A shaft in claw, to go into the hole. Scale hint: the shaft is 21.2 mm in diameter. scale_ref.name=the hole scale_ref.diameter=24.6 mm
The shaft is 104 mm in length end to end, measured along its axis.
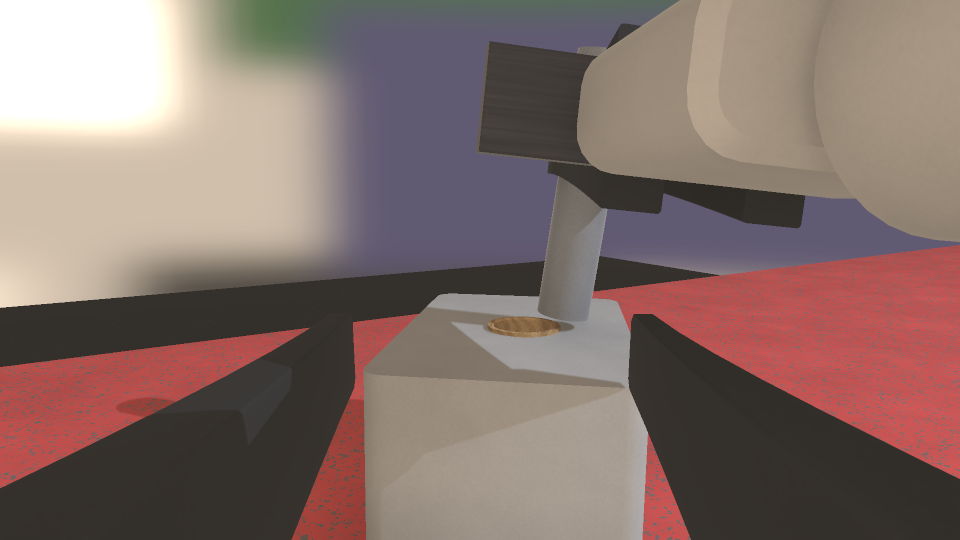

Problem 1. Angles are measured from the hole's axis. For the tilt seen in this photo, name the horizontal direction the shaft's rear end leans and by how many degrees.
Right, 7°
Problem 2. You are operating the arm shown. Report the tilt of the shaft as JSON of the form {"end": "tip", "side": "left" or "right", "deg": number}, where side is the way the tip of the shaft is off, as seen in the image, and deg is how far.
{"end": "tip", "side": "left", "deg": 7}
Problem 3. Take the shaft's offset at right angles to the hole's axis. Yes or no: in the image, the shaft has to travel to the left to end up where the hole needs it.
Yes
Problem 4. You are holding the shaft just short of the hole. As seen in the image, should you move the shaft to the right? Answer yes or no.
No
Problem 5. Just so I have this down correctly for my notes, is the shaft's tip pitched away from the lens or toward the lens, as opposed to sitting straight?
Away
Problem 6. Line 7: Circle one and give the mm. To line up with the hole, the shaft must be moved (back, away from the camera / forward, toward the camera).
Forward, toward the camera, 3.6 mm
